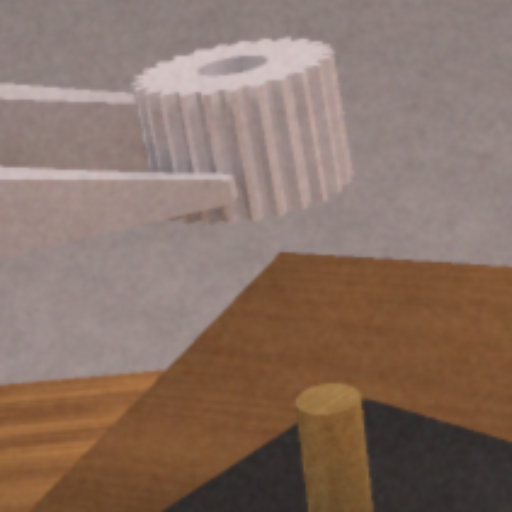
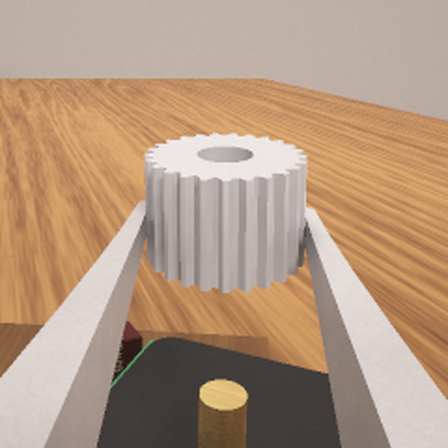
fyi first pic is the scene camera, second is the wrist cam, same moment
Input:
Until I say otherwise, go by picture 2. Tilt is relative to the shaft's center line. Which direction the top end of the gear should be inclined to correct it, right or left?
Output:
It should be inclined to the right.

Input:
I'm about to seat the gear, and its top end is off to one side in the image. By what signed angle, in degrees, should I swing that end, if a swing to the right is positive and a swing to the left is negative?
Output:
2°

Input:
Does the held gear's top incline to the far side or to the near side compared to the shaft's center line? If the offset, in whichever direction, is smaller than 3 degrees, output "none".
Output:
Near side

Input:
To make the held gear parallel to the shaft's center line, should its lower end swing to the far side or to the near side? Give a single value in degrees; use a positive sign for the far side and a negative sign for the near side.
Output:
-4

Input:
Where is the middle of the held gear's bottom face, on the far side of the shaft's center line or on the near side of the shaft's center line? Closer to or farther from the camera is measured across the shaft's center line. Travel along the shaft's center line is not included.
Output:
Near side

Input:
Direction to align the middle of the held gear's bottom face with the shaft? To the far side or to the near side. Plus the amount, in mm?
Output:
10 mm to the far side
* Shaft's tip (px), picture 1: (328, 398)
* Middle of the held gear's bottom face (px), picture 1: (254, 189)
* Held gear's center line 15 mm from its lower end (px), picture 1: (240, 108)
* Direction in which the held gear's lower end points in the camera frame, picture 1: [0.15, 0.95, 0.28]
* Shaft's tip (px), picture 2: (223, 394)
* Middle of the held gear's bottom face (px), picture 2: (224, 252)
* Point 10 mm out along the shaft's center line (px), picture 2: (224, 355)
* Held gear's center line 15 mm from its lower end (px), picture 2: (225, 188)
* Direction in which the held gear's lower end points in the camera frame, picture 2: [0.01, 0.99, 0.16]
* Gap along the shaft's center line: 40 mm
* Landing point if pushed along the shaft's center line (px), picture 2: (218, 421)
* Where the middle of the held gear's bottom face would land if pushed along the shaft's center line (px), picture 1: (279, 391)

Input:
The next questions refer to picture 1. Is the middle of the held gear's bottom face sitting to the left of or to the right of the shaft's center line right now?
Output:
Left

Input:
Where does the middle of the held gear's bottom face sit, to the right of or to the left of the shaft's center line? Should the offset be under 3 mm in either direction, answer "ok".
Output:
Left
